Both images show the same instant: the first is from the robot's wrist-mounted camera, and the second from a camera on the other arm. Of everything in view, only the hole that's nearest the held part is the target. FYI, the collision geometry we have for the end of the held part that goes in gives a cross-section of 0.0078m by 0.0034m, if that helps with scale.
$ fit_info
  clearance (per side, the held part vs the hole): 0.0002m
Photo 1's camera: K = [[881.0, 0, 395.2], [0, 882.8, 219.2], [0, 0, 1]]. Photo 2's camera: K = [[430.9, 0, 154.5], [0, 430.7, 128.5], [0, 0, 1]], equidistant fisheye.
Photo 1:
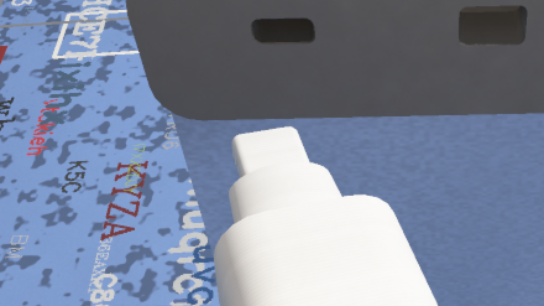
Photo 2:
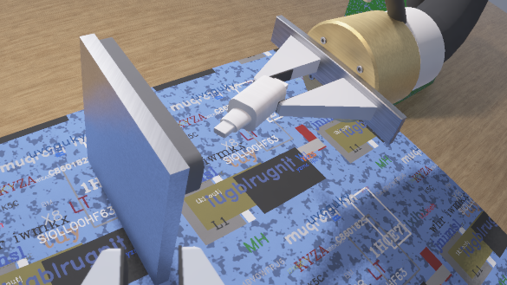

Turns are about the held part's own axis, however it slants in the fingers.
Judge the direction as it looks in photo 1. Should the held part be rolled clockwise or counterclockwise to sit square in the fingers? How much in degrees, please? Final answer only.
Counterclockwise, 6°
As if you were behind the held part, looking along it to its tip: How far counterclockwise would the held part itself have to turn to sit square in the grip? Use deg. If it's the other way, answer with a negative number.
+6
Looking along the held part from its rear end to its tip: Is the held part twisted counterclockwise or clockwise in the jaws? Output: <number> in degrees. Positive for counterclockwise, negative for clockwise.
-6
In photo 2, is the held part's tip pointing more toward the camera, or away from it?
Toward
